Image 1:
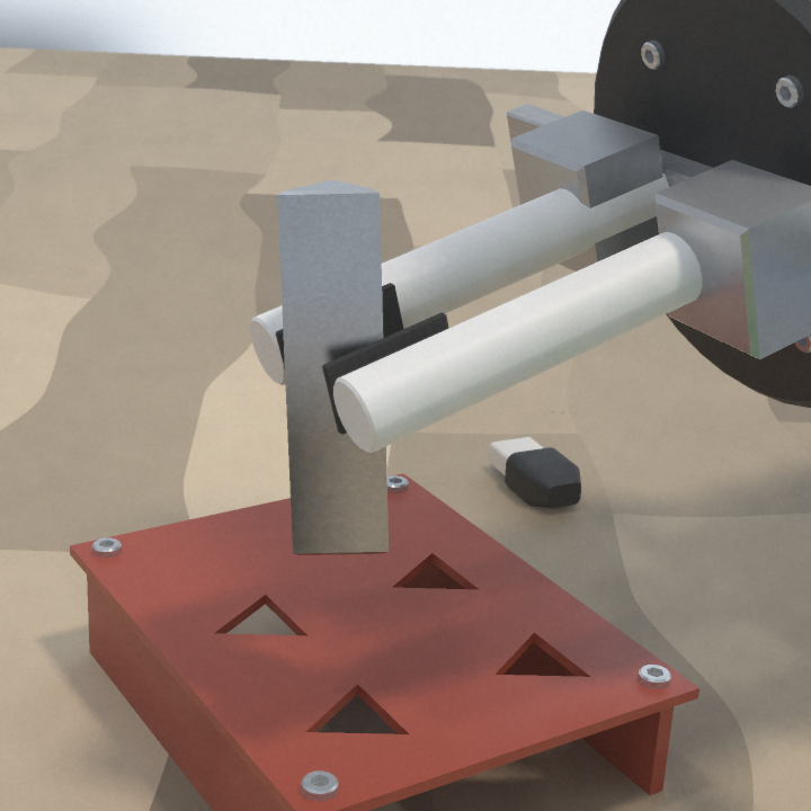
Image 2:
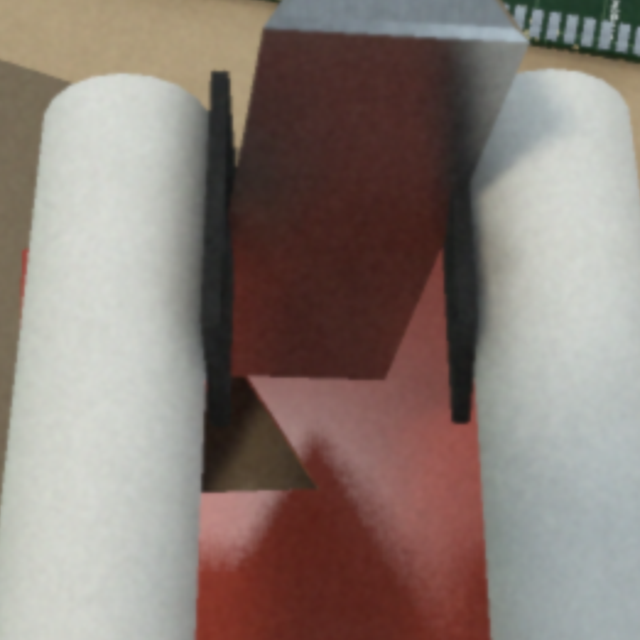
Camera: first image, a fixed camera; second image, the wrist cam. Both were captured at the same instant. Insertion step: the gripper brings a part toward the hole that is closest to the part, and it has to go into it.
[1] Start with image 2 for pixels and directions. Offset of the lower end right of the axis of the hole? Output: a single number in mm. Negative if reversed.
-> 6.5
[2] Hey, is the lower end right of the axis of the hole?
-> yes
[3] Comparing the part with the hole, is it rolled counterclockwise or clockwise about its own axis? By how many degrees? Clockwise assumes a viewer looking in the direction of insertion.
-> clockwise, 1°
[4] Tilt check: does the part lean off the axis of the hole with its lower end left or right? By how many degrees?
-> left, 7°
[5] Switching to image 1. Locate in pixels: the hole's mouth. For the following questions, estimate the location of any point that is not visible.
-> (357, 716)
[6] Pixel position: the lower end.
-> (342, 545)
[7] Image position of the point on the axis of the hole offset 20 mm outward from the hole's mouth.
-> (362, 608)
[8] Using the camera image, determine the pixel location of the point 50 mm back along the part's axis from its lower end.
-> (331, 233)
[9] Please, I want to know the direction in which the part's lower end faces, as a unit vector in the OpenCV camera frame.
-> [0.02, 0.96, 0.27]
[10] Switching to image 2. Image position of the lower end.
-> (291, 329)
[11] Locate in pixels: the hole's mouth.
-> (229, 442)
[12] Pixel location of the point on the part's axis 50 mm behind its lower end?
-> (379, 25)
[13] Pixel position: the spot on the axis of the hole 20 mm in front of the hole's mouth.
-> (216, 369)
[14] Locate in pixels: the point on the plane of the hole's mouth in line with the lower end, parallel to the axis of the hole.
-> (299, 437)
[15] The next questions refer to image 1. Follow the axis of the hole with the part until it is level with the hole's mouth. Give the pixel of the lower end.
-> (336, 696)
